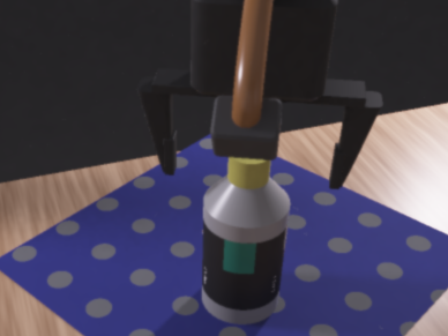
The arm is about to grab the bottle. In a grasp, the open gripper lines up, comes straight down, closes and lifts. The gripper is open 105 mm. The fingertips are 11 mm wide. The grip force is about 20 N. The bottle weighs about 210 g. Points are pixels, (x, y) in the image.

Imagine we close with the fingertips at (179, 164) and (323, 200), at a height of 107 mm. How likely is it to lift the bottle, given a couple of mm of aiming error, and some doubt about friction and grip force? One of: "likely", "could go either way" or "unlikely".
likely
